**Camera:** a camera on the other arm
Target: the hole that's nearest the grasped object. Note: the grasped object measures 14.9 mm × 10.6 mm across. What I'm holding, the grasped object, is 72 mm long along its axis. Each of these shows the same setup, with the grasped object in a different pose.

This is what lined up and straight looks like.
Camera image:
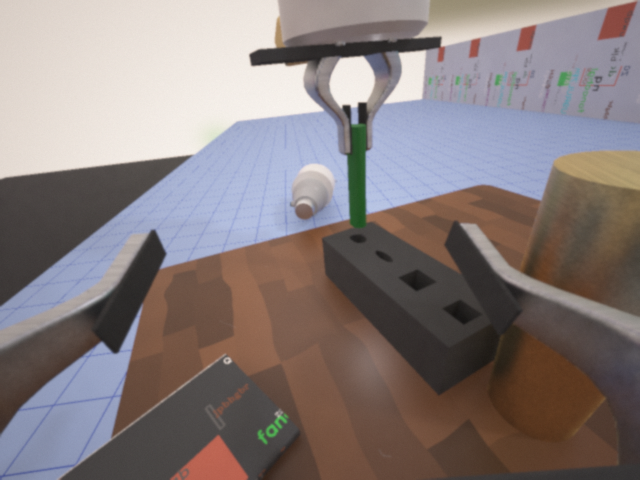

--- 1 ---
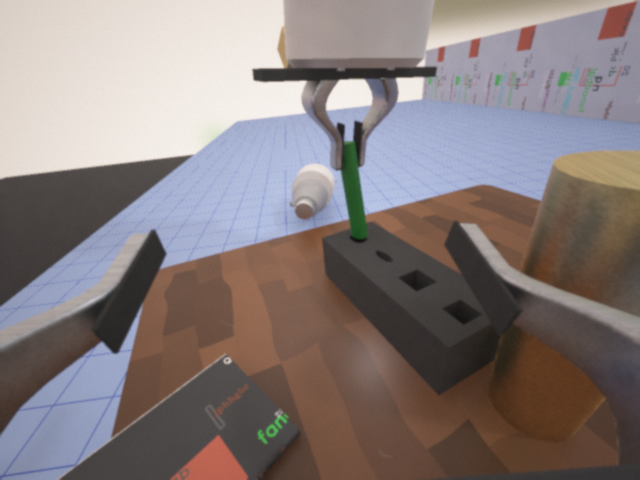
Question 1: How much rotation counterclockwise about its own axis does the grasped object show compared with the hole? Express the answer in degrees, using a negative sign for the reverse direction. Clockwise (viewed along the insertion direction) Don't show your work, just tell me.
2

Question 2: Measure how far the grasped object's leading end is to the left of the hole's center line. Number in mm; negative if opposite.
-1.4

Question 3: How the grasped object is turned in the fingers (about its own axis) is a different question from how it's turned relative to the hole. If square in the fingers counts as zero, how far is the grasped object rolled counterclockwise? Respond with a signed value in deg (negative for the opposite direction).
2

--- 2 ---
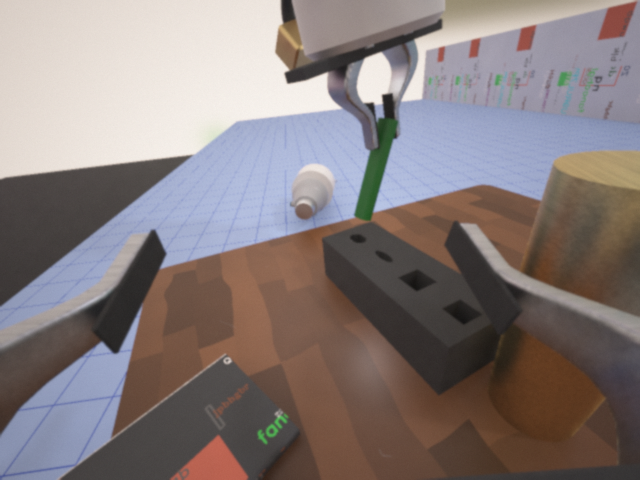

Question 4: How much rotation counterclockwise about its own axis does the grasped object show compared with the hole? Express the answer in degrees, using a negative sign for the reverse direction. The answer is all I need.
12

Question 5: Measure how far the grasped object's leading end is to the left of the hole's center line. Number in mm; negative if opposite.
-3.6

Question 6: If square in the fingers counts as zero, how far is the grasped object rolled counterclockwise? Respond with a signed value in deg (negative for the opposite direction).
-2

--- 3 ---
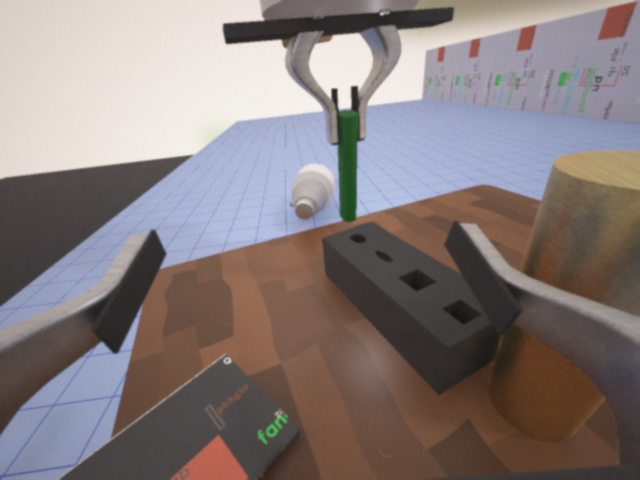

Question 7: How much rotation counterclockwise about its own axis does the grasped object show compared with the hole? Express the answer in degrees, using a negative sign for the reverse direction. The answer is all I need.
-6

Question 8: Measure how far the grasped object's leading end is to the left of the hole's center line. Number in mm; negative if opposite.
7.2

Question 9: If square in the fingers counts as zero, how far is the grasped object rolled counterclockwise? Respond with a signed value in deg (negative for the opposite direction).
4

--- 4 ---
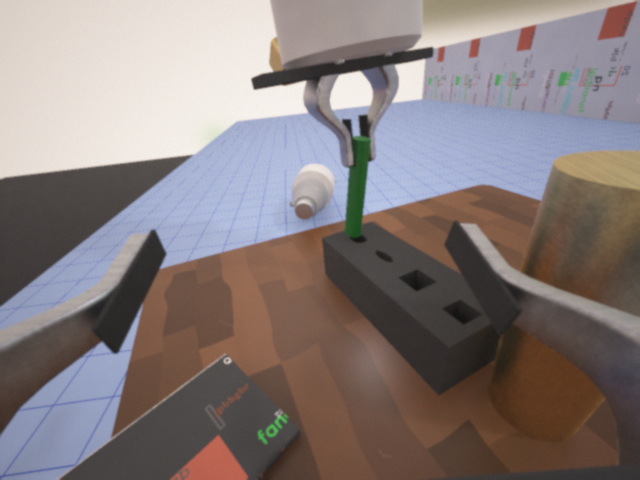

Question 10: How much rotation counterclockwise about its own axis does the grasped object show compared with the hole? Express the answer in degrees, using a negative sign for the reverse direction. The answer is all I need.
1

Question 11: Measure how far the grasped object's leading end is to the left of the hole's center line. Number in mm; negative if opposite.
4.3

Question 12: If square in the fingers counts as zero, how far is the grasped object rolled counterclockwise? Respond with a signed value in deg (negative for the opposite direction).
-3

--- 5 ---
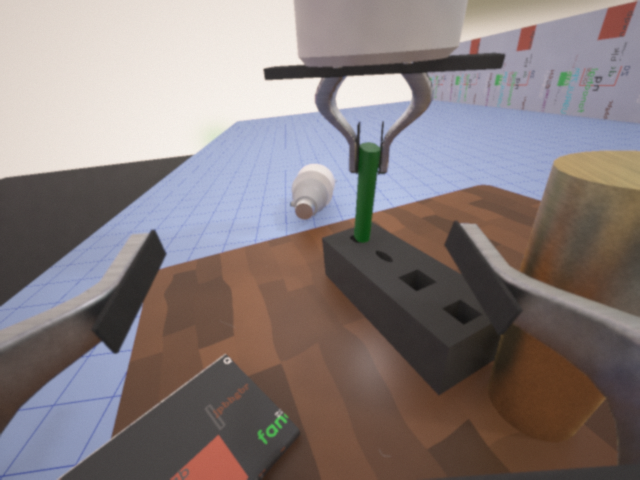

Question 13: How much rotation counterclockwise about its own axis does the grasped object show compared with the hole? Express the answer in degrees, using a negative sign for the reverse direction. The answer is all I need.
-10

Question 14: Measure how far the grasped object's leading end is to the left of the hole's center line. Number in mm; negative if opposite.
-2.8

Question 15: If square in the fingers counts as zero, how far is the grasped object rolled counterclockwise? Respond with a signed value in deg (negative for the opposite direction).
30

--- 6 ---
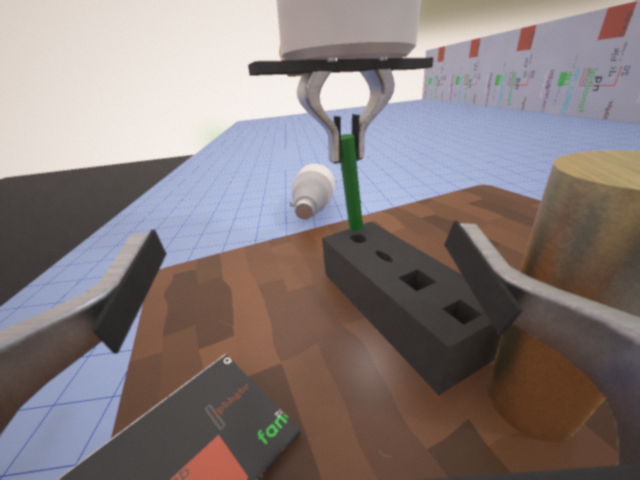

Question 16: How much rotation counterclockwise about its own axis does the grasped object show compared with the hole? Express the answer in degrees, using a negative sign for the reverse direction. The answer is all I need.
-15

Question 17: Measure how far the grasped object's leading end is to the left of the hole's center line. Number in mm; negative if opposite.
1.5

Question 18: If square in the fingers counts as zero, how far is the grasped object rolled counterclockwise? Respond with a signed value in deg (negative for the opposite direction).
-11

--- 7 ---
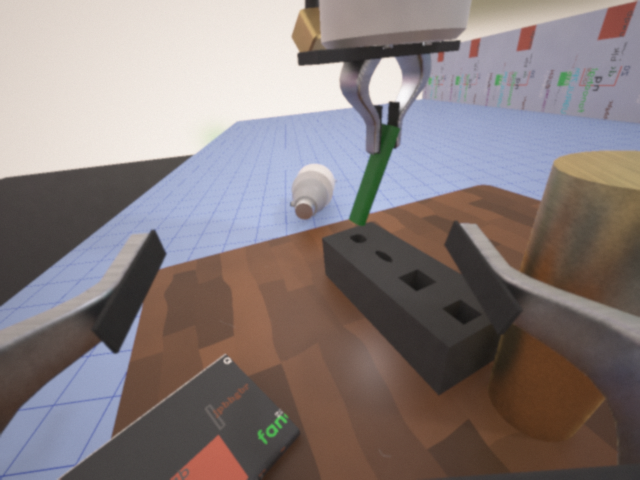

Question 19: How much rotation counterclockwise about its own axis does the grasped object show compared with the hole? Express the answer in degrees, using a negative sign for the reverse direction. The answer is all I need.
10

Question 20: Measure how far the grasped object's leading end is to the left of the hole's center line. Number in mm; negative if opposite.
0.8

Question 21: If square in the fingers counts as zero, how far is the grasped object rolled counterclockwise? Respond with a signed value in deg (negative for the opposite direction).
-1
